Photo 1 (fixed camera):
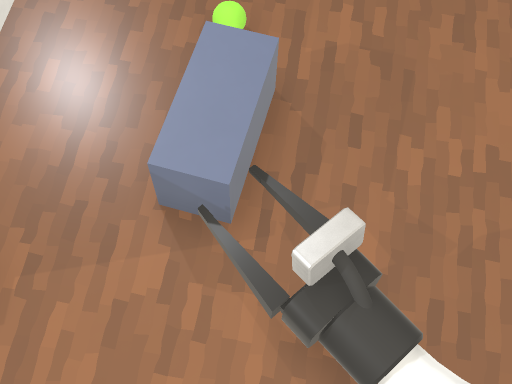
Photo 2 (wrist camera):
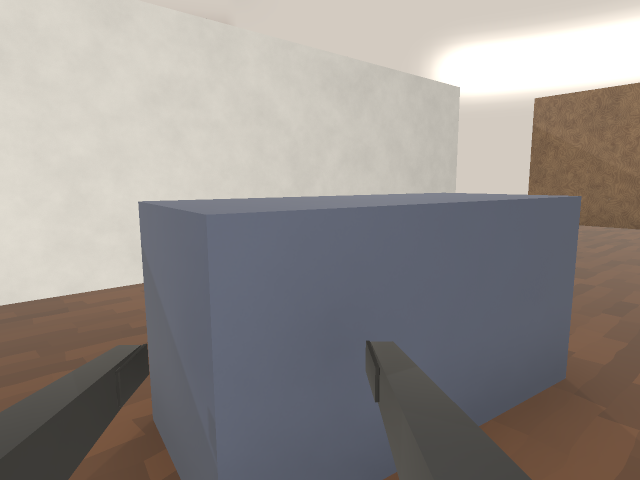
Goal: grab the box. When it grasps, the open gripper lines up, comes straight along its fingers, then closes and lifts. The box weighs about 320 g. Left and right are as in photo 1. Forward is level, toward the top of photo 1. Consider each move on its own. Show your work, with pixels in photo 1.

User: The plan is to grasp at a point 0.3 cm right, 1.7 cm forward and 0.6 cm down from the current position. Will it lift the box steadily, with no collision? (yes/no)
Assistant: Open fingertips: (207, 192) and (252, 157)
Their height above the table: 4.4 cm
Way in: a finger hits the box at (217, 204).
Answer: no

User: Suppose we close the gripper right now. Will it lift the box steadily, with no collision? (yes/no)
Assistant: Open fingertips: (202, 205) and (248, 170)
Their height above the table: 5.0 cm
Way in: clear.
The fingers overlap it by 1.5 cm from their tips.
They meet a corner or a slope.
That's too steep for friction to hold.
Answer: no
